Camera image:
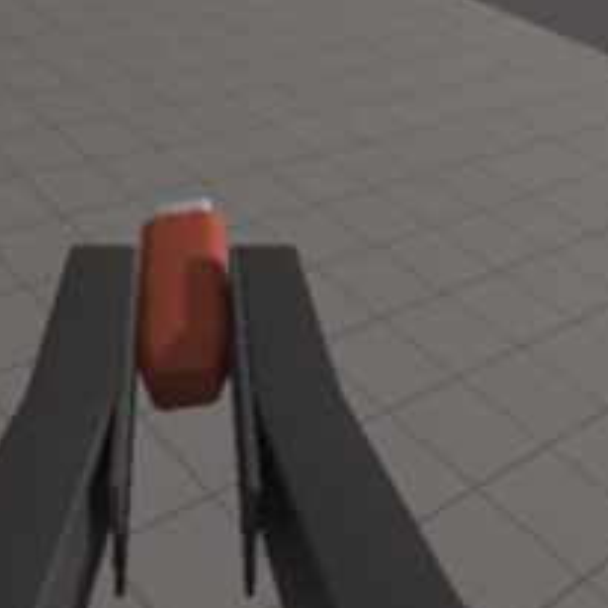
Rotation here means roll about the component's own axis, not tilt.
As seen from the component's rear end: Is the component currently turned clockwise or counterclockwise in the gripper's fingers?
Counterclockwise

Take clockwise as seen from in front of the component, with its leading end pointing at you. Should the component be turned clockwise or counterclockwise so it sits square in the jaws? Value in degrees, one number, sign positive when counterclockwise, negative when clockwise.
11

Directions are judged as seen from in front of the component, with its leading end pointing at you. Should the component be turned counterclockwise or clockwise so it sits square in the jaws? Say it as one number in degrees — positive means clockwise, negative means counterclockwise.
-11
